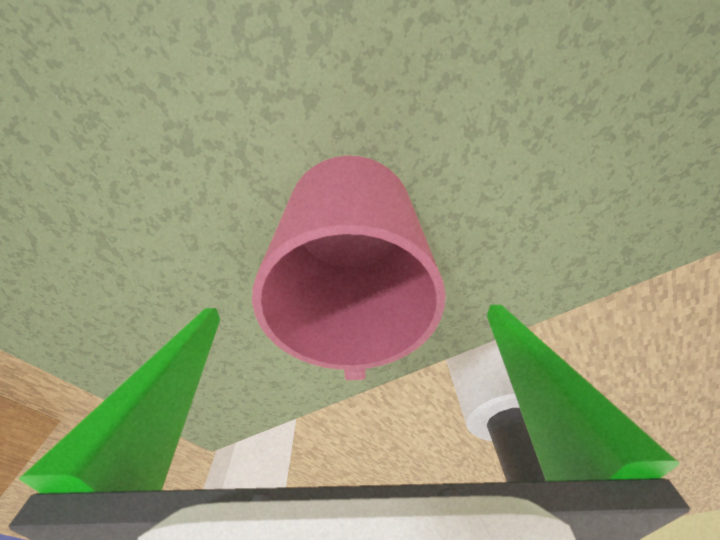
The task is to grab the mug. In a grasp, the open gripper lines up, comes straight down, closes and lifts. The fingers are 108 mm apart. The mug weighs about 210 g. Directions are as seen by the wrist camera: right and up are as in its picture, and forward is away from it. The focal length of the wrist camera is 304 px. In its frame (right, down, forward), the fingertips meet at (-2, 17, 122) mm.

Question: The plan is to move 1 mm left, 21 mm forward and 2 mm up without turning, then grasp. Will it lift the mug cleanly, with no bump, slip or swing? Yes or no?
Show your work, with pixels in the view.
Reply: Open fingertips: (236, 304) and (466, 301)
Their height above the table: 70 mm
Way in: clear.
The fingers overlap it by 16 mm from their tips.
Width at the pads: 76 mm
Once gripped, the pads press on it head-on.
Weight: about 210 g
Center of mass: (350, 257), 4 mm horizontally from the middle of where it's gripped
The pads can hold that.
Answer: Yes

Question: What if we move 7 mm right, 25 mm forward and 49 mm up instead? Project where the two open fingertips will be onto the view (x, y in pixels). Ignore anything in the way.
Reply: (256, 204) and (480, 202)

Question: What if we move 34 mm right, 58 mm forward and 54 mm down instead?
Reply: (322, 392) and (504, 388)

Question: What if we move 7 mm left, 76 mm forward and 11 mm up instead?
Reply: (262, 280) and (429, 278)

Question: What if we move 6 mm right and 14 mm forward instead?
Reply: (247, 309) and (489, 306)

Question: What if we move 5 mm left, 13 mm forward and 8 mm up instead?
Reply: (222, 290) and (465, 288)

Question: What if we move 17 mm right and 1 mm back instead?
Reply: (259, 314) and (532, 310)

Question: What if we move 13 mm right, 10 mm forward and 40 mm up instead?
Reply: (259, 217) and (509, 215)

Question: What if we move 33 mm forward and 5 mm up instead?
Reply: (248, 294) and (461, 292)
